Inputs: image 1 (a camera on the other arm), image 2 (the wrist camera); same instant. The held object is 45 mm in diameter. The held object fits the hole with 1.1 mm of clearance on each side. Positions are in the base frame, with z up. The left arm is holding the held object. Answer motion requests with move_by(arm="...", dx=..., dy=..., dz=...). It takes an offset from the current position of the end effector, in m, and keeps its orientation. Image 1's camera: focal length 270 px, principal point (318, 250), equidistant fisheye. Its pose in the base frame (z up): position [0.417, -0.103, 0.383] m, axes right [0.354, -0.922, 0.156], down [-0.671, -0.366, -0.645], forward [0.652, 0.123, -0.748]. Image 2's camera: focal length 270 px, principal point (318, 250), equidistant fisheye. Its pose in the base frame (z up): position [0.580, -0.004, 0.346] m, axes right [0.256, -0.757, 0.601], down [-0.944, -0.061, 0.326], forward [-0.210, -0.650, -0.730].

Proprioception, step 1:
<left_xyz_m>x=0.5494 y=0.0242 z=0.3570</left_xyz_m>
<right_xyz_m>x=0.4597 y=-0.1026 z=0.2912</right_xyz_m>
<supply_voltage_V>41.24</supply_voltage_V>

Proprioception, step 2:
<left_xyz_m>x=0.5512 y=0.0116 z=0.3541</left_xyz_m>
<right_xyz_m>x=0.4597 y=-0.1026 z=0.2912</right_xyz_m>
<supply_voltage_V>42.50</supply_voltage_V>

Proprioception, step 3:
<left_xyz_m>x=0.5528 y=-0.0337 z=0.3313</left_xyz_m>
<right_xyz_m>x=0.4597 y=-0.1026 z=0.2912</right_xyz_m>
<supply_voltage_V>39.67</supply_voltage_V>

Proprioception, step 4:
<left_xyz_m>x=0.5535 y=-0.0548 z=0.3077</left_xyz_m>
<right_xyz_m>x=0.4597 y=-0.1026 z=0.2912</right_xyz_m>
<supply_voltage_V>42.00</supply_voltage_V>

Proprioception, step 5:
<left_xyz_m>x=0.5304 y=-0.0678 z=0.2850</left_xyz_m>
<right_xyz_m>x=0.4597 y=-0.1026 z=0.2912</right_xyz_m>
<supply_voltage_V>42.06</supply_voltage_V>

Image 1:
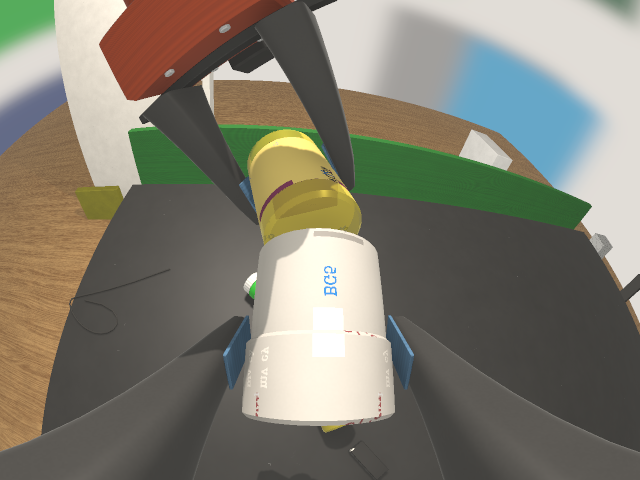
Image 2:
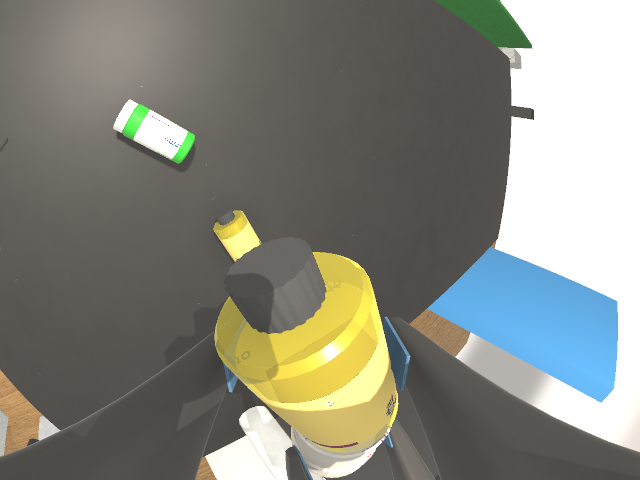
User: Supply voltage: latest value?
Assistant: 42.06 V

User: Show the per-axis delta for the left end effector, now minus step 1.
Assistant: x=-0.0190 y=-0.0920 z=-0.0720

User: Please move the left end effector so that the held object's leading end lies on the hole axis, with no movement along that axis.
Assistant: move_by(arm="left", dx=0.0010, dy=-0.0013, dz=-0.0023)
